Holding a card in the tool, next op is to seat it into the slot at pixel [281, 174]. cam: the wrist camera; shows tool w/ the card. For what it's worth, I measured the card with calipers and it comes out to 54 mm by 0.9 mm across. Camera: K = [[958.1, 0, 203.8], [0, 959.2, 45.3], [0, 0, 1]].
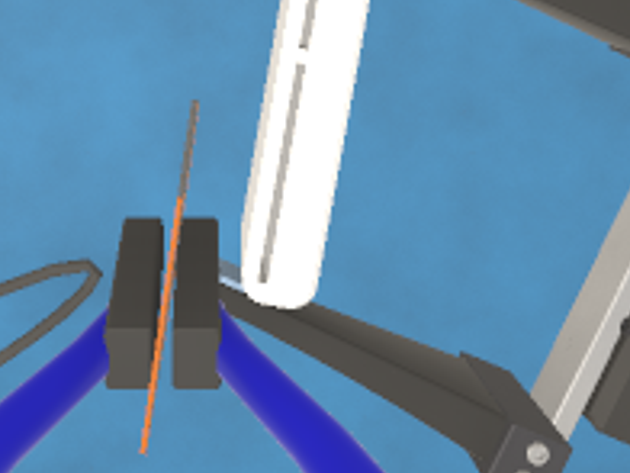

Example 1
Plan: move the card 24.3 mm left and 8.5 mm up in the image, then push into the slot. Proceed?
Not yet. That move goes the wrong way. Swing the card's tail end 8.4° down in the image, pivoting on its tip. Move the card 24.3 mm right and 8.5 mm up in the image. Then guide it straight in.
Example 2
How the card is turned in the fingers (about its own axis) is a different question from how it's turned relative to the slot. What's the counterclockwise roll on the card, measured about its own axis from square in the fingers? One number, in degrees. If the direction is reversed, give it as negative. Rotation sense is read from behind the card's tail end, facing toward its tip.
-8.3
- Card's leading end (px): x=182, y=212
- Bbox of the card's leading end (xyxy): [164, 106, 199, 318]
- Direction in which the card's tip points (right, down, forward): [0.00, 0.06, 1.00]
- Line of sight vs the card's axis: 6.5°
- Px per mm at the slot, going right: 4.1
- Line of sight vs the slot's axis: 12.9°
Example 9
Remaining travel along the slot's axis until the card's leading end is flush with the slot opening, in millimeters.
Can't tell exactly from nearly end-on: probably 0 to 13 mm. A side view would settle it.
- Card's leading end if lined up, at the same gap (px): x=282, y=178
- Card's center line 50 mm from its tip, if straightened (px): x=167, y=280
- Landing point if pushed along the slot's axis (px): x=182, y=207
